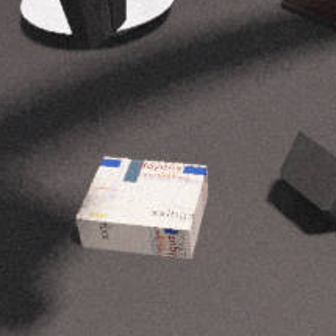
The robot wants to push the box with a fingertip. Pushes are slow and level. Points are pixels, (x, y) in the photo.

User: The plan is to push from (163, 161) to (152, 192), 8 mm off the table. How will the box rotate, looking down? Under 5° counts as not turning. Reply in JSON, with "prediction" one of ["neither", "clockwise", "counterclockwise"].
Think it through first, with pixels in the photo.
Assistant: In the photo, it goes mostly down.
The center of mass is at (145, 205). Projected to the push's height, it's at (146, 210).
The push's line passes through the center of mass.
Pushing down, through the center of mass, slides it with almost no turn.
Answer: {"prediction": "neither"}
